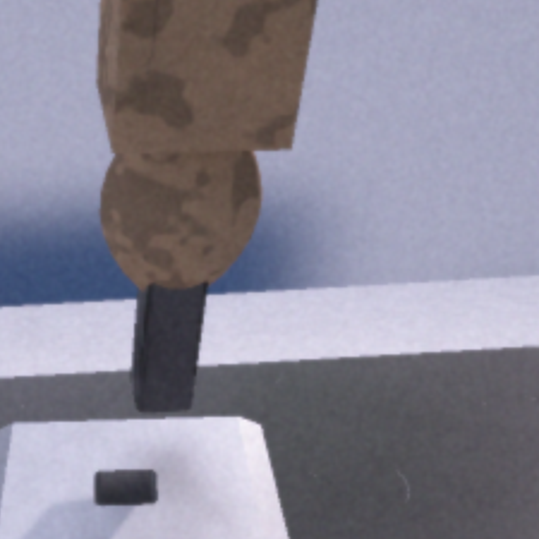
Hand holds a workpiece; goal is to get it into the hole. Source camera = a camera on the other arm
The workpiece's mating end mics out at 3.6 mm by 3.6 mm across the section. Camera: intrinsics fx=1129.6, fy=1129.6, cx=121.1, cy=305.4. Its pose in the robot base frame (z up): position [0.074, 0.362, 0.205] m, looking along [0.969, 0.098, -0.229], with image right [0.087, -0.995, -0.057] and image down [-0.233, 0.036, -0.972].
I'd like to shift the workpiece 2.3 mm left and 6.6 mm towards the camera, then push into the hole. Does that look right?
Not yet. Tilt the workpiece's back end 5° left and 15° away from the camera, pivoting on its tip. Twist it 7° clockwise, as seen from its back end. Then make that move, and guide it straight in.
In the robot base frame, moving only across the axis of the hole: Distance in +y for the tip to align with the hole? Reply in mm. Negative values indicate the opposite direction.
1.9
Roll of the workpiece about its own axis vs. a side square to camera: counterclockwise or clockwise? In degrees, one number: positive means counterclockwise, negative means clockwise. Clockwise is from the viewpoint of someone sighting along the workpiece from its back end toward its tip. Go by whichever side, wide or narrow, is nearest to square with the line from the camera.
13
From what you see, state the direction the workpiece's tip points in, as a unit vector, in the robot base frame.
[0.43, 0.14, -0.89]
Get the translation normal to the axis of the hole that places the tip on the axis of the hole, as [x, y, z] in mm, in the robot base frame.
[-6.7, 1.9, -1.2]
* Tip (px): (160, 393)
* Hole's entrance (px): (125, 487)
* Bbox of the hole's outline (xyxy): [93, 468, 158, 506]
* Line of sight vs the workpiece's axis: 46°
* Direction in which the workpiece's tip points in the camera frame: [-0.06, 0.77, 0.64]
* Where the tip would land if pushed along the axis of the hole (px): (161, 430)
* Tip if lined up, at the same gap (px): (124, 448)
